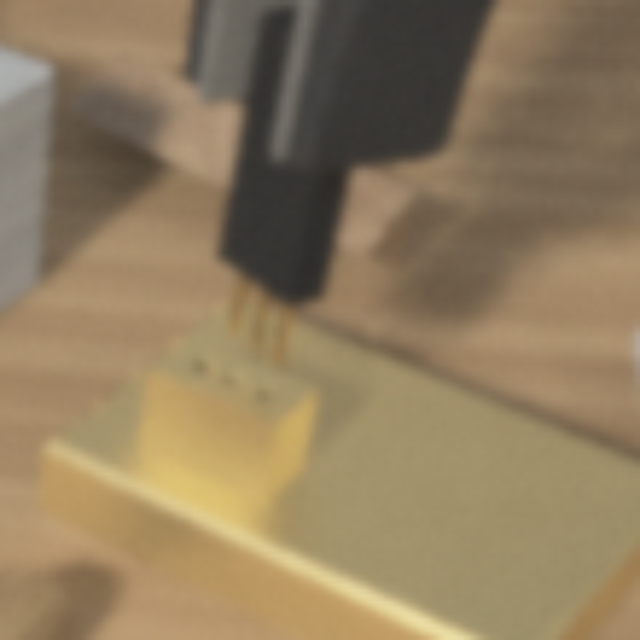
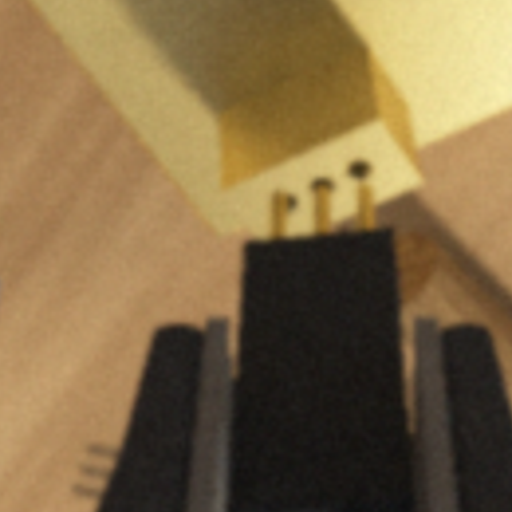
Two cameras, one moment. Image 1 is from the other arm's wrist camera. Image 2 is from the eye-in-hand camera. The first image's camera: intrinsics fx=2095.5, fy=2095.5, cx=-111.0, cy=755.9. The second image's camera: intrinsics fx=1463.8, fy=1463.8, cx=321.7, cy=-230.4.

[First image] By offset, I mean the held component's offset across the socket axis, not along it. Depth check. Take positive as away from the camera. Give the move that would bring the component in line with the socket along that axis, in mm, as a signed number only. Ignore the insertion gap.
-1.5

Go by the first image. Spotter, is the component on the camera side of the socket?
No

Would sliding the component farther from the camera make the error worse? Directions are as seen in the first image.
Yes

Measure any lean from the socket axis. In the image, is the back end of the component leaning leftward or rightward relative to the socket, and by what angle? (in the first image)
Rightward, 2°

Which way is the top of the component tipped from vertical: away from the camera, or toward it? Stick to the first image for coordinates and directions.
away

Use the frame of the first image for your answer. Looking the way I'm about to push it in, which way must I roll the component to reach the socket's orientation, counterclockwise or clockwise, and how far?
Counterclockwise, 22°.

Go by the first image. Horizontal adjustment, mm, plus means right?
-1.7 mm

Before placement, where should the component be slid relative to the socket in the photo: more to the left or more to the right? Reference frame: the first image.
It should be slid more to the left.

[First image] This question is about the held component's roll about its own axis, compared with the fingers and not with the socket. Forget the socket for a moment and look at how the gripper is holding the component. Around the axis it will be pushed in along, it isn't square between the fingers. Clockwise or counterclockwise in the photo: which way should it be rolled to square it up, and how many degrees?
clockwise, 6 degrees

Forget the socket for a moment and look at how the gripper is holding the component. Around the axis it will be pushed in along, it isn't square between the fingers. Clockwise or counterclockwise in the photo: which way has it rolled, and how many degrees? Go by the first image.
counterclockwise, 6 degrees

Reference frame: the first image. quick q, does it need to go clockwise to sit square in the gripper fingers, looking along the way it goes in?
yes
